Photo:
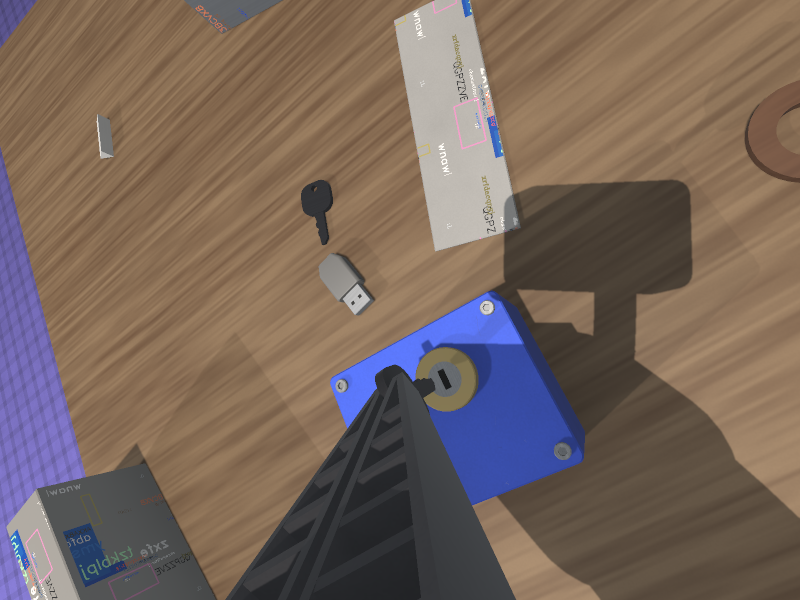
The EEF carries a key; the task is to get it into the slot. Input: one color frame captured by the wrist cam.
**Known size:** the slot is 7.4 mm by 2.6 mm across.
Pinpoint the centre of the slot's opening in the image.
[444, 379]
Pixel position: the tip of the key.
[430, 381]
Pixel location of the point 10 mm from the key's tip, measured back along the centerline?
[422, 386]
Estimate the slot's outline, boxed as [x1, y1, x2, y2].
[437, 368, 451, 390]
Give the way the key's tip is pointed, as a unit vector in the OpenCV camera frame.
[0.35, 0.02, 0.94]
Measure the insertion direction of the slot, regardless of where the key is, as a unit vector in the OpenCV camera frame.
[0.39, 0.12, 0.91]
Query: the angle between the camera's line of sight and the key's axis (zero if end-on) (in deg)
18.6°
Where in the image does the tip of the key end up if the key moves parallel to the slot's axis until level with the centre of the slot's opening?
[435, 381]
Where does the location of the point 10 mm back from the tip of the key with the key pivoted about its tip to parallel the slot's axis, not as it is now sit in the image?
[420, 383]
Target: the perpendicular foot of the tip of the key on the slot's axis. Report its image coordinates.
[440, 379]
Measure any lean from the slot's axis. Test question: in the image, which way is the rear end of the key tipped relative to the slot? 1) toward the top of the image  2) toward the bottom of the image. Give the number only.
2
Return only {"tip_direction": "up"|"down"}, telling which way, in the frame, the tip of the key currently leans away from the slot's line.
{"tip_direction": "up"}
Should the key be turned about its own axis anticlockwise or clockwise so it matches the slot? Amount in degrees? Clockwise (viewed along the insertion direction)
clockwise, 6.1°
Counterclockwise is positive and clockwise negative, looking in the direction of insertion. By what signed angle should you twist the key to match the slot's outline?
-6.1°
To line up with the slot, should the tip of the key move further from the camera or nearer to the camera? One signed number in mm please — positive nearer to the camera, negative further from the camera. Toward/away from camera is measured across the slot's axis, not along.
3.6
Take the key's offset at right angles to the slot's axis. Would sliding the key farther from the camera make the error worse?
Yes
